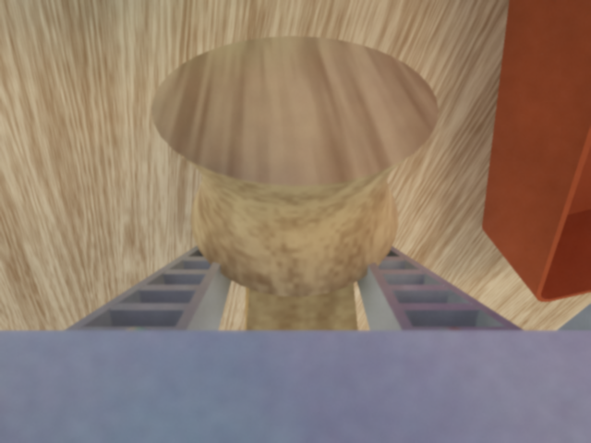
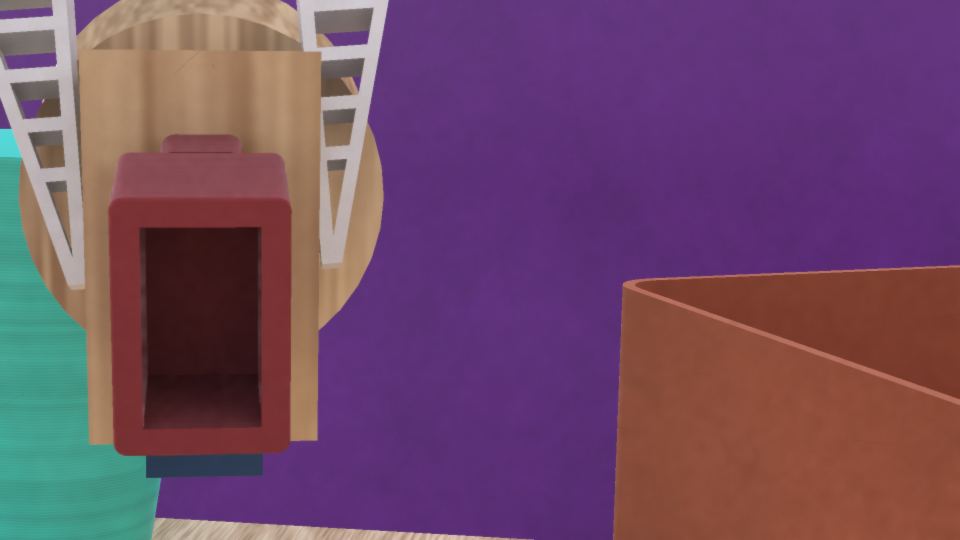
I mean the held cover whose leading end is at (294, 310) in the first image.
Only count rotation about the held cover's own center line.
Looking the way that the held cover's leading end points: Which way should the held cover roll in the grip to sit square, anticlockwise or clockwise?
Clockwise

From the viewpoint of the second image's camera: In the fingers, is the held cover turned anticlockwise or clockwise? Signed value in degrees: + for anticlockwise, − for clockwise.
-4.6
